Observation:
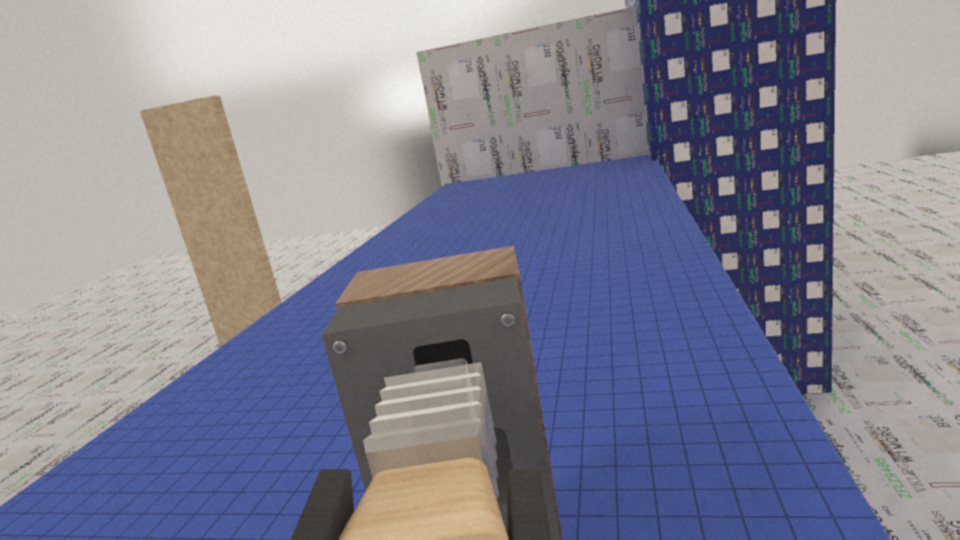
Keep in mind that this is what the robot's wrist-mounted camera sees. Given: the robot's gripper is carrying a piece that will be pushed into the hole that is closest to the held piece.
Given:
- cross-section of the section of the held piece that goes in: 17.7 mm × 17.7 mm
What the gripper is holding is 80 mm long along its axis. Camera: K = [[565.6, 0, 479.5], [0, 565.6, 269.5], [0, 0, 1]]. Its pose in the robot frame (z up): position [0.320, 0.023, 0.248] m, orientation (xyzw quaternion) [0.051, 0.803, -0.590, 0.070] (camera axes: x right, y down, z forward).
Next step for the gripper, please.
It's lined up and straight, so guide it straight in.
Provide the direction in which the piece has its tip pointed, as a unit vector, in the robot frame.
[0.00, -1.00, 0.00]
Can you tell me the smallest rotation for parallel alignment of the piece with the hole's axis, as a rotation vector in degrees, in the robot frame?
[0, 0, 0]
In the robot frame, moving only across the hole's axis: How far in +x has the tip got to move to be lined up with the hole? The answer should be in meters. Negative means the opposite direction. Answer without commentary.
0.001
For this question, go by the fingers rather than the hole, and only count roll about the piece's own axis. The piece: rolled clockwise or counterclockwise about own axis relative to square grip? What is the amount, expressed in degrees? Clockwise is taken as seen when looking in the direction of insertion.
counterclockwise, 10 degrees
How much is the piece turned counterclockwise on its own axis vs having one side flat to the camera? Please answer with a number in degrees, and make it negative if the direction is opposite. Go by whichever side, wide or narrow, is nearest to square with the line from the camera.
17
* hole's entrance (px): (445, 368)
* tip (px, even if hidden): (444, 384)
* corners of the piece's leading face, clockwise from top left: (414, 366), (464, 358), (473, 402), (425, 410)
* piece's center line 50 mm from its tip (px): (432, 483)
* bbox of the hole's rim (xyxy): [411, 338, 478, 397]
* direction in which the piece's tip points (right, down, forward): [0.00, -0.30, 0.95]
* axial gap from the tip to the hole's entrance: 0.012 m
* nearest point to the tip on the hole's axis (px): (443, 384)
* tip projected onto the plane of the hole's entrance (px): (446, 368)
